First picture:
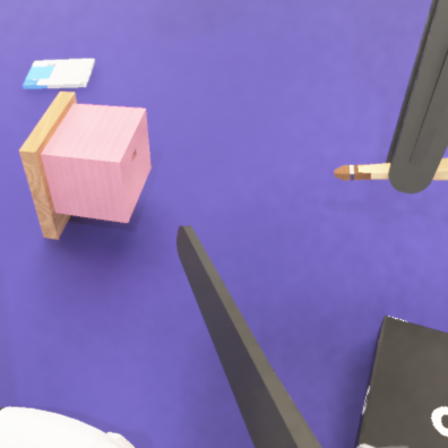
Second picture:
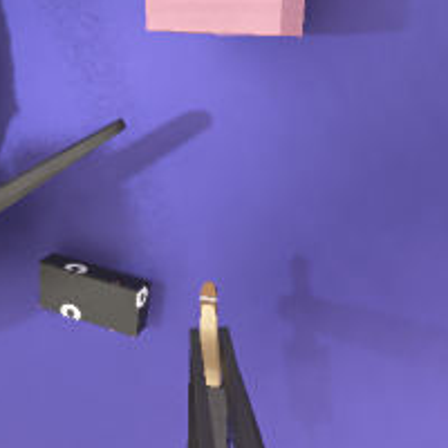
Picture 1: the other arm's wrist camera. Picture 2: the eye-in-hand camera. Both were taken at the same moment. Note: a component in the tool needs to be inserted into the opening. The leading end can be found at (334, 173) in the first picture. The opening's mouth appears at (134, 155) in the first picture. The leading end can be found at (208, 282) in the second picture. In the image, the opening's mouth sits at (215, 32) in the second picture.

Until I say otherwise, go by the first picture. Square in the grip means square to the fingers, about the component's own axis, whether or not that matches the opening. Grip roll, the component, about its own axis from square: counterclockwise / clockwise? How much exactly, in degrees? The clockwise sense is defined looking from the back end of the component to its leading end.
Hard to tell from this view: somewhere between 6° counterclockwise and 34° counterclockwise. I'd look again from closer, or from another side.
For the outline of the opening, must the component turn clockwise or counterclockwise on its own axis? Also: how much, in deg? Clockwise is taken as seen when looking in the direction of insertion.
Unclear from this view: probably between 11° clockwise and 17° counterclockwise. A closer look or another angle would help.
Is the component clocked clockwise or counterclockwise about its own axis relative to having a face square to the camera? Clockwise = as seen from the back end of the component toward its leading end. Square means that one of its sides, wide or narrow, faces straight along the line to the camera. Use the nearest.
Counterclockwise
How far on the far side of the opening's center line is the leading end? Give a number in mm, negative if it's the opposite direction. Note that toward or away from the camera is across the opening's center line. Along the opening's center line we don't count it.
-1
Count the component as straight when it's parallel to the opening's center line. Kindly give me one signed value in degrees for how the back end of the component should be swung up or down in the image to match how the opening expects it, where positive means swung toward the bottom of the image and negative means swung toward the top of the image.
+8°
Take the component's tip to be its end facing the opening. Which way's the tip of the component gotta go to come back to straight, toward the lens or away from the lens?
Toward
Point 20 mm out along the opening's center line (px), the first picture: (197, 161)
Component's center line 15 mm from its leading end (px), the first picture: (395, 171)
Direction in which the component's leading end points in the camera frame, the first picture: [-0.92, 0.01, 0.39]
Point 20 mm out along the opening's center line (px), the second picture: (214, 129)
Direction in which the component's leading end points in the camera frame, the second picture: [0.00, -0.95, -0.32]
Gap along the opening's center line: 58 mm
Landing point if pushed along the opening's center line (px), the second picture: (211, 32)
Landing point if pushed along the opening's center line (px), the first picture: (133, 153)
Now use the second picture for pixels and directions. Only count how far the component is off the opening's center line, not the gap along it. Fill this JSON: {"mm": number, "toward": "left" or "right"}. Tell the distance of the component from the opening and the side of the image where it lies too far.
{"mm": 1, "toward": "left"}
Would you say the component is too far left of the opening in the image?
Yes
